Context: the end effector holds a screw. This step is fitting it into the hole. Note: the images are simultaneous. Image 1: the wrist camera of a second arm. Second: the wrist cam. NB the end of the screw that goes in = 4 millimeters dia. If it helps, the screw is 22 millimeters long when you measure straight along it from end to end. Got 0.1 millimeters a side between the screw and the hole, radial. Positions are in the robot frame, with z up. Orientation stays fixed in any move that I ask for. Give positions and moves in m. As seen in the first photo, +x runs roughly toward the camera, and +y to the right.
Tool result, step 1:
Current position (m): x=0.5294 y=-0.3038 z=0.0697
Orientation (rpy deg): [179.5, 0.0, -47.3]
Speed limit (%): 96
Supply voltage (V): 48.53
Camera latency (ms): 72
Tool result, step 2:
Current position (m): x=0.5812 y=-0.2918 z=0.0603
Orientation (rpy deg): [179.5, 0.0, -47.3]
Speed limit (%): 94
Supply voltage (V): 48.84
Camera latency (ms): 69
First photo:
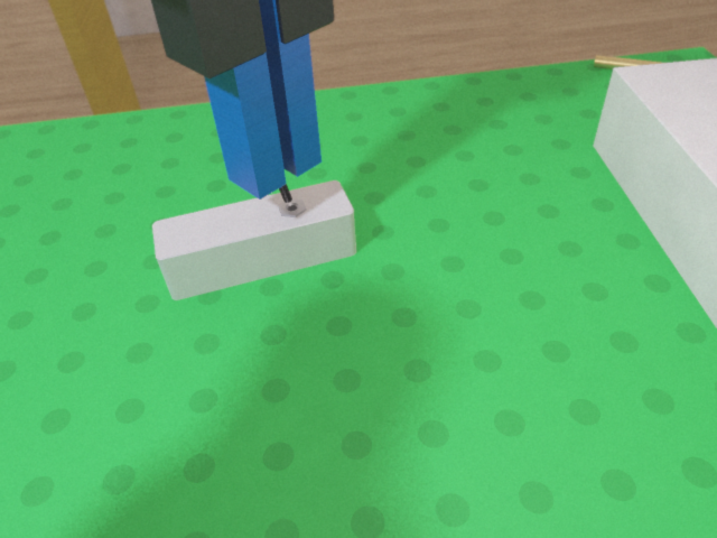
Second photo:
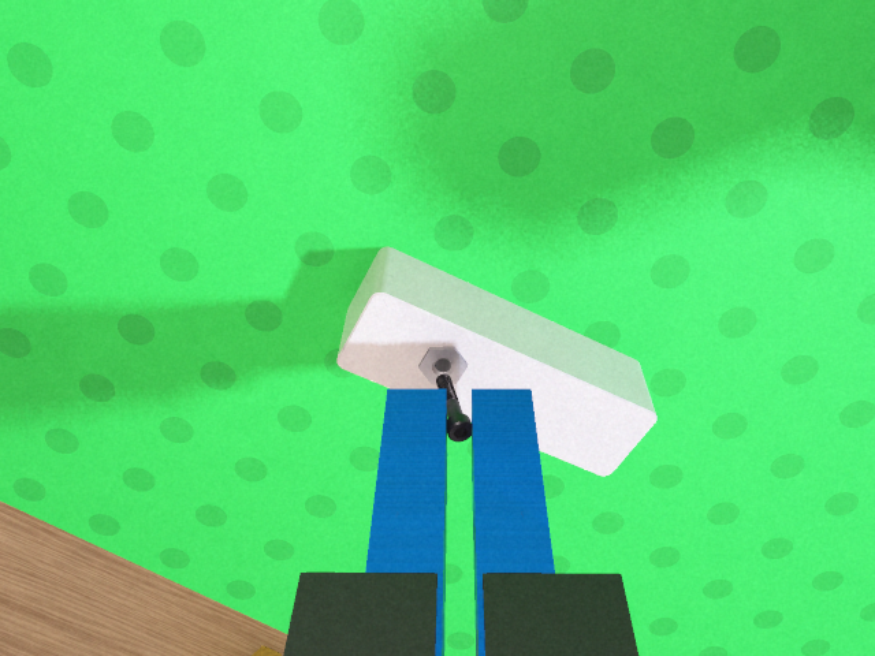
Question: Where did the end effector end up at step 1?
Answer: x=0.5294 y=-0.3038 z=0.0697

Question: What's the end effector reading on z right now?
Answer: 0.0603

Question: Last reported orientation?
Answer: [179.5, 0.0, -47.3]

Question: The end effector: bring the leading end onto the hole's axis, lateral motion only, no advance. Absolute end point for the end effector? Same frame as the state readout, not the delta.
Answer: x=0.5825 y=-0.2905 z=0.0603
